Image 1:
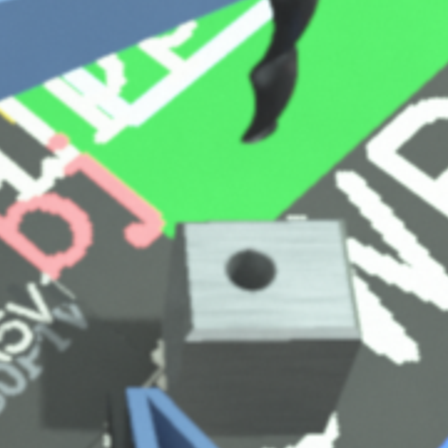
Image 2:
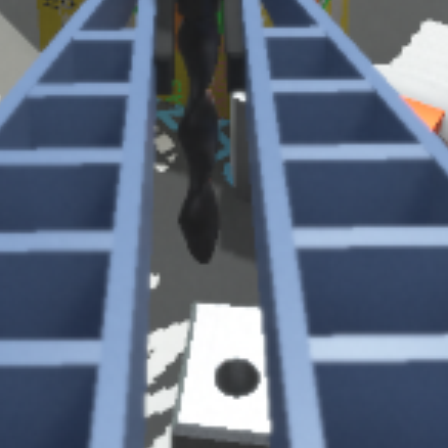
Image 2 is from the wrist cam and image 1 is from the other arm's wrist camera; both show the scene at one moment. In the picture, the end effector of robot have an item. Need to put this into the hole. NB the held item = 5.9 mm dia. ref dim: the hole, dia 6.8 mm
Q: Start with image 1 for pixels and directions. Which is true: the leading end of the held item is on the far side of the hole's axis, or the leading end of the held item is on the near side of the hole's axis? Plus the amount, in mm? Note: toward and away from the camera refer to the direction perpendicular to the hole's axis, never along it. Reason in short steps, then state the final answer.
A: Image 1: bottom at (259, 132), hole at (250, 269)
Image 2: bottom at (198, 250), hole at (236, 377)
Let g be the gap along the axis, d the offset away from image 1's camera, and s the offset to the right in image 1
s ≈ -2.6 mm
In image 1 it looks 17.0 mm out along the axis: 0.52 g + 0.85 d + 0.01 s = 17.0
In image 2 it looks -5.4 mm across the axis (right is positive): -0.93 d + 0.37 s = -5.4
Solving: g = 24.9 mm, d = 4.8 mm
=> Far side, 4.8 mm
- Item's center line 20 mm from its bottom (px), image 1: (284, 28)
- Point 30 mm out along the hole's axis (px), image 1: (279, 141)
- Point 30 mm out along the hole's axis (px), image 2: (236, 218)
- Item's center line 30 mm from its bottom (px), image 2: (198, 71)
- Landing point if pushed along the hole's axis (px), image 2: (201, 380)
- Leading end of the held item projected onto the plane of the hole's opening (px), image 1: (237, 236)
